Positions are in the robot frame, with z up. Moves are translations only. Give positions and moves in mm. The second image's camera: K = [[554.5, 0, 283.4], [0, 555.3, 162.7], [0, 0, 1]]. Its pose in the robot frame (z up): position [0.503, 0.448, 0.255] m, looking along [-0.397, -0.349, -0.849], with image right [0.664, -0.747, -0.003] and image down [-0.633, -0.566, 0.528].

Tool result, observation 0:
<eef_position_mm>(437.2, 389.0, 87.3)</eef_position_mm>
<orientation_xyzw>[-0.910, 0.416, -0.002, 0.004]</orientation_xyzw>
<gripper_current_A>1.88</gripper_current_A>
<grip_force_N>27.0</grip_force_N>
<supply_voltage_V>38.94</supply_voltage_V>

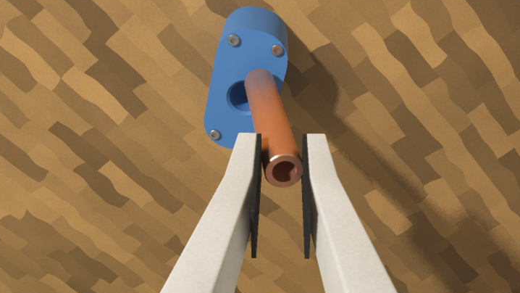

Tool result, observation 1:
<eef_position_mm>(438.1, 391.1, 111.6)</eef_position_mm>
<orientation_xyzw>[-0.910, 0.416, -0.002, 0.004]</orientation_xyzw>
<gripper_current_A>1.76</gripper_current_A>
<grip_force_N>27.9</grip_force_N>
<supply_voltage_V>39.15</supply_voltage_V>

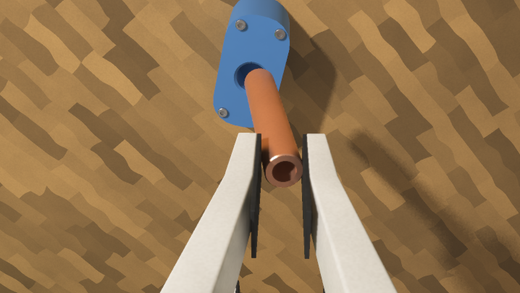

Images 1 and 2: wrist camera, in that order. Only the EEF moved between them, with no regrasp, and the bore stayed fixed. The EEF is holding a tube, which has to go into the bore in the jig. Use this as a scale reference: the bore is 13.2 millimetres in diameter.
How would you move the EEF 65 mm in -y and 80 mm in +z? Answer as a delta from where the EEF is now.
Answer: (0.0, -65.0, 80.0)
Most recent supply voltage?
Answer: 39.15 V
